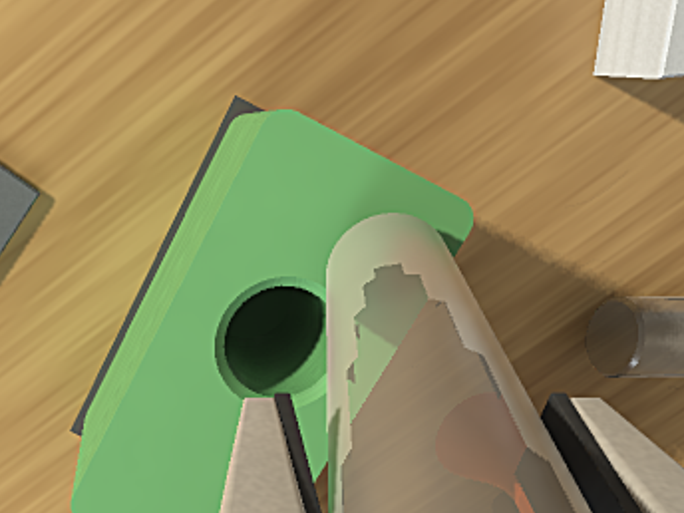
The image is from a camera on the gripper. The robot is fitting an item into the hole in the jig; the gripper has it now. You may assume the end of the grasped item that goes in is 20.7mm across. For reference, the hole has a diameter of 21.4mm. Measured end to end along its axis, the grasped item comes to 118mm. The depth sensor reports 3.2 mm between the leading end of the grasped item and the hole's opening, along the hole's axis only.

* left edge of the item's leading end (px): (332, 269)
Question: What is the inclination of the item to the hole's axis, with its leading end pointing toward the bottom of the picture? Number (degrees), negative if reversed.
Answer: -5.8
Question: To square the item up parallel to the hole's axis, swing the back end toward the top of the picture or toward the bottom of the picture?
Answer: up
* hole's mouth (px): (282, 345)
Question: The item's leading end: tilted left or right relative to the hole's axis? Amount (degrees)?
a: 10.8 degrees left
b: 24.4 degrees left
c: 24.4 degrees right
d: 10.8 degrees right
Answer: d
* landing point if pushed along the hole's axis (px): (381, 269)
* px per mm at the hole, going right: 5.4
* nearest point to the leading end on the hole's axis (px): (285, 349)
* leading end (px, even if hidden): (386, 271)
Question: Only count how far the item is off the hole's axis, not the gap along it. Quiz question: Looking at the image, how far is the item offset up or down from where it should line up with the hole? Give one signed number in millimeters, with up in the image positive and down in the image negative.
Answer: +14.1 mm
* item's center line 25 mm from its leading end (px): (397, 313)
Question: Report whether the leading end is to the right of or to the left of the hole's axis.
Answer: right
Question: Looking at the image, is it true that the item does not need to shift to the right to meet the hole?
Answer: Yes
